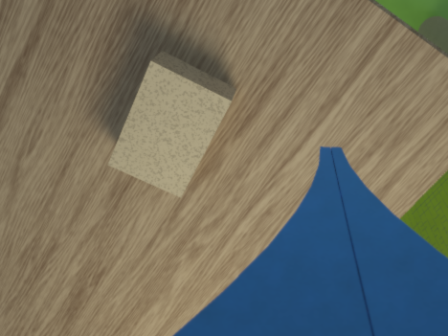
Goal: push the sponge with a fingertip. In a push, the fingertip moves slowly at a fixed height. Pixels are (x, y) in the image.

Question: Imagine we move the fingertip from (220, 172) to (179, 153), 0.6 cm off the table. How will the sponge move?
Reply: It slides, and turns clockwise by about 20° (seen from above).

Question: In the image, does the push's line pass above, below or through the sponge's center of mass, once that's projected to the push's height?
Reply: Below it

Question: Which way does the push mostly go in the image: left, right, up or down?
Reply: left
